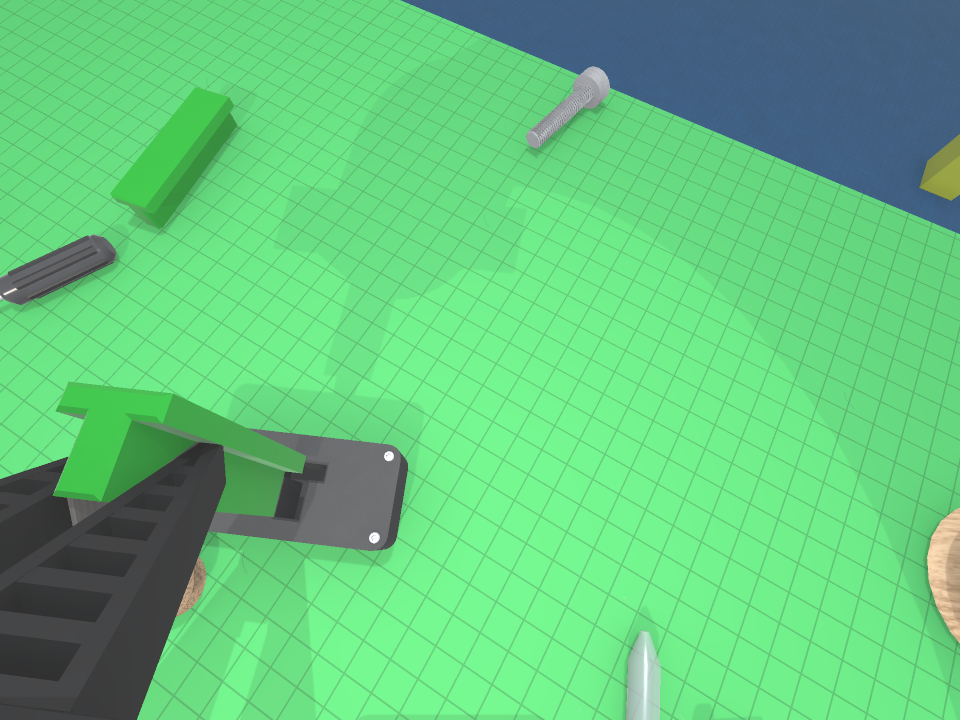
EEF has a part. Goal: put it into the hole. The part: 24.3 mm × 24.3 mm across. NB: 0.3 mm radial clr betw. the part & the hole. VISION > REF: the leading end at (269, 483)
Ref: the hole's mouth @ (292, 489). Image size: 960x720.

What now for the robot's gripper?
It's lined up and straight, so guide it straight in.
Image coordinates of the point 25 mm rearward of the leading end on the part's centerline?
(240, 476)
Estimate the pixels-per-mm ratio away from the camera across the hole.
2.2
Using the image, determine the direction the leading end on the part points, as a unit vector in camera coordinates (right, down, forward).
[-0.01, 0.35, 0.94]
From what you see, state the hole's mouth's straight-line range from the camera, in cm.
23.5 cm
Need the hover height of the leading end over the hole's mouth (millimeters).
25.5
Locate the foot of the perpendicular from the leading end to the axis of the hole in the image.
(270, 482)
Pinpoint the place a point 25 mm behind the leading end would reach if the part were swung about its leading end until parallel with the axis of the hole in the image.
(241, 475)
